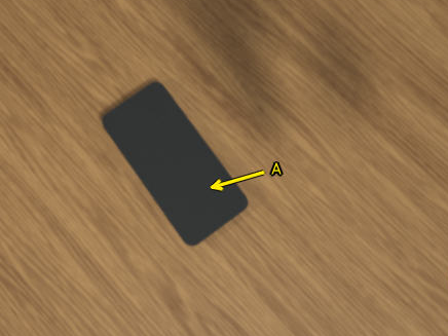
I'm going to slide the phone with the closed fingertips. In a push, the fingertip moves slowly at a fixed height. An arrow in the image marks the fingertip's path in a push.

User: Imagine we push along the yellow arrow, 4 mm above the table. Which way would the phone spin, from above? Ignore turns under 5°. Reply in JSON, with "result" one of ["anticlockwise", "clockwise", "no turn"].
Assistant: {"result": "clockwise"}
